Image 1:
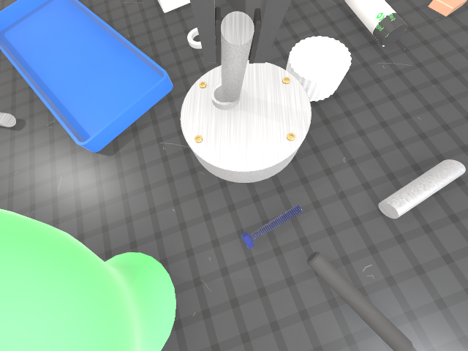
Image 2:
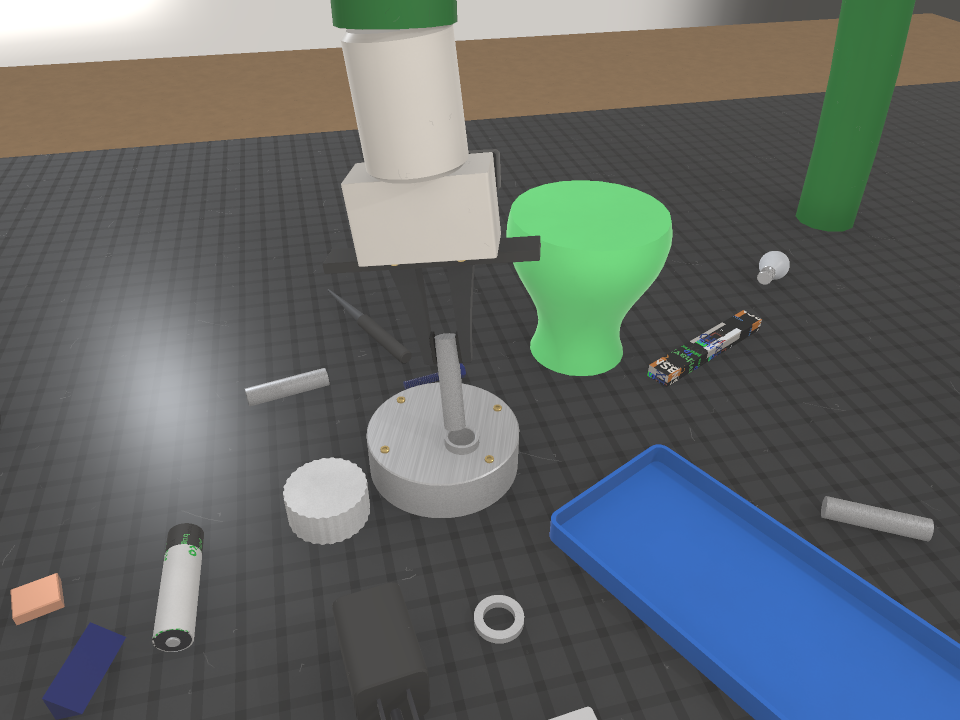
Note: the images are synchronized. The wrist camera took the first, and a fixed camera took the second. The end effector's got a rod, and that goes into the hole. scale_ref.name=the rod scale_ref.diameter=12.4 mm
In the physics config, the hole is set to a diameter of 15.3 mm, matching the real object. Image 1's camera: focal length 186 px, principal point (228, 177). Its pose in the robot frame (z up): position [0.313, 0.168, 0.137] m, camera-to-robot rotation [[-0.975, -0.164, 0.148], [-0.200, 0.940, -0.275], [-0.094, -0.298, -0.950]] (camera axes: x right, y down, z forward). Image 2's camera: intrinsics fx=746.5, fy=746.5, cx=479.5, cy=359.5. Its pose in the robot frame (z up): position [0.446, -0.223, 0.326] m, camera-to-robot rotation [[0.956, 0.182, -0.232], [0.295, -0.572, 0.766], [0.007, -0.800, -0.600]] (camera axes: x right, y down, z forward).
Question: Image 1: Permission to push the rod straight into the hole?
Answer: No. Tilt the rod's back end 5° left and 19° away from the camera, pivoting on its bottom. Shift the rod 4 mm left and 4 mm away from the camera. Then slide it straight in.
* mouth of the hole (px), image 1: (225, 92)
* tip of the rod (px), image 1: (230, 92)
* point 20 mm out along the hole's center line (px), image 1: (221, 67)
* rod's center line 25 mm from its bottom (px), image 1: (233, 72)
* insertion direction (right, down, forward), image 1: [0.09, 0.30, 0.95]
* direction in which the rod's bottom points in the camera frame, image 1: [-0.03, -0.01, 1.00]
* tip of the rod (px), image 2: (455, 426)
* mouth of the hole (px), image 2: (461, 435)
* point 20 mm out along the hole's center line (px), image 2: (461, 409)
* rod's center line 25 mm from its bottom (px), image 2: (450, 386)
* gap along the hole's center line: 4 mm
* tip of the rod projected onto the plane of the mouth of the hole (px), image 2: (455, 431)
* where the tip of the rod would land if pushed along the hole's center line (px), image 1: (231, 96)
